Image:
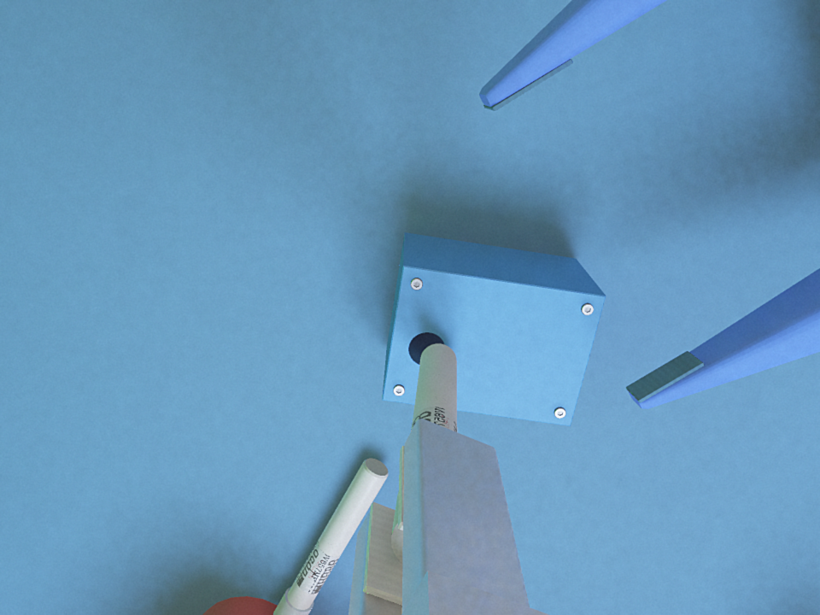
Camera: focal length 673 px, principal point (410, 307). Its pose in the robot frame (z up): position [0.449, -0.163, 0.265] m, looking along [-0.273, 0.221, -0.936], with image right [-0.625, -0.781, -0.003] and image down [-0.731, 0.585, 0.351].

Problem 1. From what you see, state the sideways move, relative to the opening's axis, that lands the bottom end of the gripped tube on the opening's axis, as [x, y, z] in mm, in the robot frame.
[3.8, 2.1, 0.0]
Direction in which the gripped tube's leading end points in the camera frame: [0.06, -0.31, 0.95]

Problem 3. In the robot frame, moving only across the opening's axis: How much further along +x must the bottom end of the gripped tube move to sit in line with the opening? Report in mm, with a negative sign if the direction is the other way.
3.8
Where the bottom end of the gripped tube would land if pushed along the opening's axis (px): (438, 353)
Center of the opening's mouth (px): (426, 349)

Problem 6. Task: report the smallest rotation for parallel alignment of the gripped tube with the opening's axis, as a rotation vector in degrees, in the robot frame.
[1, -4, 0]
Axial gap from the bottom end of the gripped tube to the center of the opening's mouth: 5.0 mm

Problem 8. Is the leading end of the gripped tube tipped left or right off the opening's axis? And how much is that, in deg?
Right, 3.3°

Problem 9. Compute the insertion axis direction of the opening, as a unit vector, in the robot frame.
[0.00, 0.00, -1.00]
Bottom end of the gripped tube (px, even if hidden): (438, 359)

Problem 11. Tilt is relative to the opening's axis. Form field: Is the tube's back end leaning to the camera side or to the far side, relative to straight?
The back end leans 2.7° to the camera side.

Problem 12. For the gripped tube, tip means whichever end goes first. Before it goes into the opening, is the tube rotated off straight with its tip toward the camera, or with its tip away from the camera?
It's rotated with its tip away from the camera.

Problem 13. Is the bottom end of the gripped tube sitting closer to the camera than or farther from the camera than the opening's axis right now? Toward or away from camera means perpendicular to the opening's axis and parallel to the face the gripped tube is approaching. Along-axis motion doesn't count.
Farther

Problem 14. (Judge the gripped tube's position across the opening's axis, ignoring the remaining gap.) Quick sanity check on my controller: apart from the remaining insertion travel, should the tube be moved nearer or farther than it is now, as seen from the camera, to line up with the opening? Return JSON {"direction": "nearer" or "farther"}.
{"direction": "nearer"}
